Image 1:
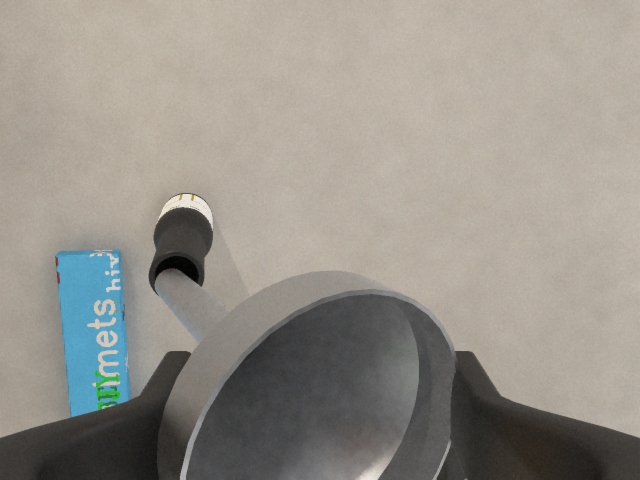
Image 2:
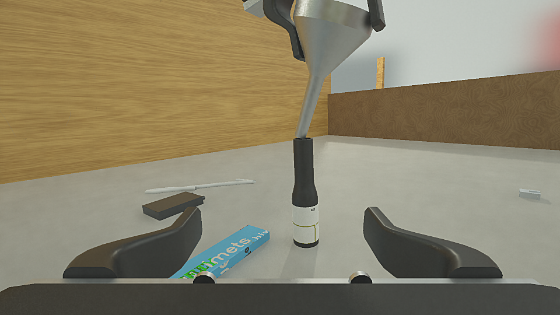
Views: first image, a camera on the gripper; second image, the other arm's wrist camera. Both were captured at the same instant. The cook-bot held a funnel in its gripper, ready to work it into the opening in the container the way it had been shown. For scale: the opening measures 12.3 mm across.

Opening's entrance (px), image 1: [176, 276]
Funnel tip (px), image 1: [170, 283]
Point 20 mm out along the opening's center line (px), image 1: [172, 300]
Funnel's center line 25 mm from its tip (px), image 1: [201, 313]
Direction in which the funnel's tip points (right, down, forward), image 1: [-0.53, -0.23, 0.82]
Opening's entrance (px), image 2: [302, 138]
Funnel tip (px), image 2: [300, 136]
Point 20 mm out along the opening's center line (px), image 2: [302, 112]
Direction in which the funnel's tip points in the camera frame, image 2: [-0.23, 0.89, 0.40]
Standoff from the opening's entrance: 2 mm
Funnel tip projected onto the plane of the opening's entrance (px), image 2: [300, 138]
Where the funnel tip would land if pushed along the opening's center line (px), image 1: [170, 281]
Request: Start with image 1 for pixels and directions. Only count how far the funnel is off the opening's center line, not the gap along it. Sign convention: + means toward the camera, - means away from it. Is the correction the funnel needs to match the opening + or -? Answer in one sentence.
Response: The correction is +.
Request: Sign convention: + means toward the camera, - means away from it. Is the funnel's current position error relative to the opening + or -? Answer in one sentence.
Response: The error is -.
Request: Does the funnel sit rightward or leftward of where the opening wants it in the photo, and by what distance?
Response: Leftward, 1 mm
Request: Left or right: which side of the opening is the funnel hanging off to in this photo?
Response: left
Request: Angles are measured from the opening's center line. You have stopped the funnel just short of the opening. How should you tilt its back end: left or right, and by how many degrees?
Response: Left, 20°
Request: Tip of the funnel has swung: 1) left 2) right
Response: 1
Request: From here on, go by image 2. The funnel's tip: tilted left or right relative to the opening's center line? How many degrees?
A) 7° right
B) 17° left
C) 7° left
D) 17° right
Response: B
